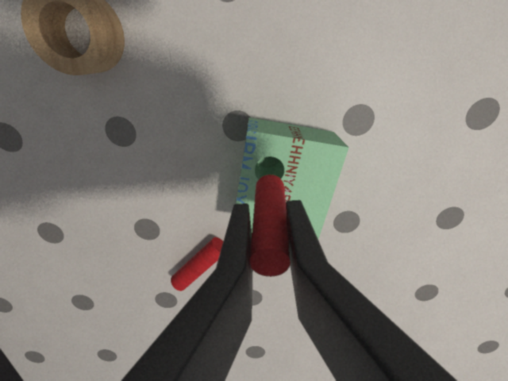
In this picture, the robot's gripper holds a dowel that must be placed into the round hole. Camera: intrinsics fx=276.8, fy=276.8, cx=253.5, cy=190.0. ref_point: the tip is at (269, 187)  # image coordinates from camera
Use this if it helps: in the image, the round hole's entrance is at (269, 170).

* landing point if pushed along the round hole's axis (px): (269, 178)
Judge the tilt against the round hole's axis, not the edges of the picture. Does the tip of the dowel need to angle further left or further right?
Further left
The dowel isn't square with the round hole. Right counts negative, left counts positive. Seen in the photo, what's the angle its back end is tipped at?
3°
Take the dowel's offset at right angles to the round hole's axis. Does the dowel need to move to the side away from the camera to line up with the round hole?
No
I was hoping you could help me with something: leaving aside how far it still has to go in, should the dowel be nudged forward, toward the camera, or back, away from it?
forward
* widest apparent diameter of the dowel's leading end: 29 px
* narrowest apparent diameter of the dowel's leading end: 24 px
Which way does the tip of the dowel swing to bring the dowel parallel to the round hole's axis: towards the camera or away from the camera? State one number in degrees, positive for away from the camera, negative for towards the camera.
6
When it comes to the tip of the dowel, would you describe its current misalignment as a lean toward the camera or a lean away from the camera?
Toward
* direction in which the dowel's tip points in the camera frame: [0.05, -0.55, 0.83]
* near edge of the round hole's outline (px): (268, 156)
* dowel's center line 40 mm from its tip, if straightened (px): (275, 250)
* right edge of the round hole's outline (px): (284, 169)
